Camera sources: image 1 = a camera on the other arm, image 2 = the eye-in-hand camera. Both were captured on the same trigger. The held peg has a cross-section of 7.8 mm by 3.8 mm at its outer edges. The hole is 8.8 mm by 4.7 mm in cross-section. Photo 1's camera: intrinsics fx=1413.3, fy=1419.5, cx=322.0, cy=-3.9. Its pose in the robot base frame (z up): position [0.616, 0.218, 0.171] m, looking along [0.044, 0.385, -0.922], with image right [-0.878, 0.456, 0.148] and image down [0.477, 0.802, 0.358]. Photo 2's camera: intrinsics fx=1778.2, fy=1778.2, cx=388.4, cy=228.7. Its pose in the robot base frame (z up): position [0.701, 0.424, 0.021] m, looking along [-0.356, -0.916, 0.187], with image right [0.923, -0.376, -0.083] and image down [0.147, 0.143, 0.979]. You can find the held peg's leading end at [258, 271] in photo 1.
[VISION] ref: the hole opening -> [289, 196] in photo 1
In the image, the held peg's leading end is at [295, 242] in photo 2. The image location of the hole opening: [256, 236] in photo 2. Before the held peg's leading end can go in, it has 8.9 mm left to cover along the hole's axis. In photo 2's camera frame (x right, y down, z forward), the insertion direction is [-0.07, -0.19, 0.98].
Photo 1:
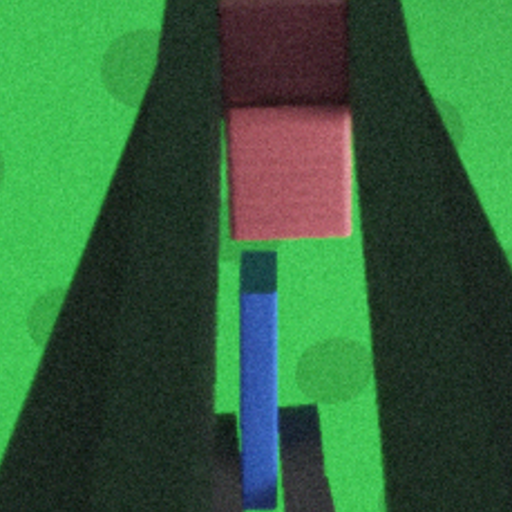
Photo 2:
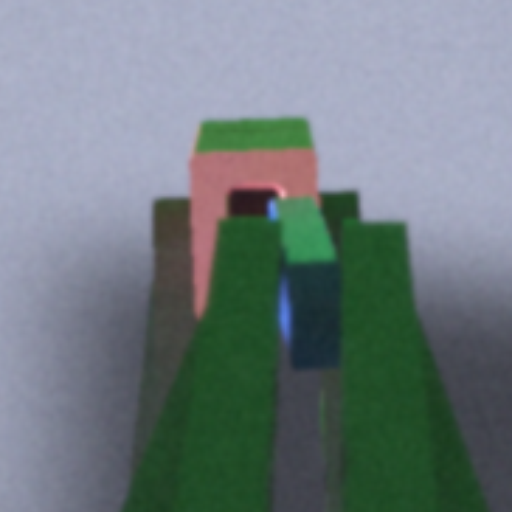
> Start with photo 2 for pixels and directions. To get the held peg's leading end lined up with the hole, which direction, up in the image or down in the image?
down

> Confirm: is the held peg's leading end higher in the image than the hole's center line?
yes

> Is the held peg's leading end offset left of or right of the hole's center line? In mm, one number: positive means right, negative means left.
3

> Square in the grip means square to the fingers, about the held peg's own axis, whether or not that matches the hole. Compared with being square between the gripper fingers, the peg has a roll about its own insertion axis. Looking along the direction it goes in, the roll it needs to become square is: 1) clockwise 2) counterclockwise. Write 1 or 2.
1

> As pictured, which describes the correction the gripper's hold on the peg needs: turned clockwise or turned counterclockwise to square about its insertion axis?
It needs to be turned clockwise.

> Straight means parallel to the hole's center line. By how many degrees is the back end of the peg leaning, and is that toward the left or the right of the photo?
2°, toward the right.

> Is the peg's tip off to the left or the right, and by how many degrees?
The left, 2°

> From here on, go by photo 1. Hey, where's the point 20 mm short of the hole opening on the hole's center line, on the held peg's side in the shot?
[294, 370]

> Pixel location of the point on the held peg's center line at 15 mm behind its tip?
[258, 396]

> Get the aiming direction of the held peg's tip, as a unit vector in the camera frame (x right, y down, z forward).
[0.01, -0.93, -0.37]

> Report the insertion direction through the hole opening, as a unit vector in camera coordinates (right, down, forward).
[-0.02, -0.93, -0.37]

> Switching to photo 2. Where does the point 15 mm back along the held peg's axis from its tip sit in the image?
[305, 280]

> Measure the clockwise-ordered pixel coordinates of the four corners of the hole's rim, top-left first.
[227, 188], [281, 186], [285, 283], [231, 285]

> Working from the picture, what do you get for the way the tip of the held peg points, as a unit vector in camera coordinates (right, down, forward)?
[-0.11, -0.18, 0.98]

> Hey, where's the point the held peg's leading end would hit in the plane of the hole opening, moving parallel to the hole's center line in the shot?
[293, 223]

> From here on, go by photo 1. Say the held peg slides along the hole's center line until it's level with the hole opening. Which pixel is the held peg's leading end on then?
[255, 192]

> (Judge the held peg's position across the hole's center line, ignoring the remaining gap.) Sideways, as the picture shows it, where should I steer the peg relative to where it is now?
Further right

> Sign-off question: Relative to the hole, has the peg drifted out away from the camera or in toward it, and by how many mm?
Out away from the camera, 1 mm
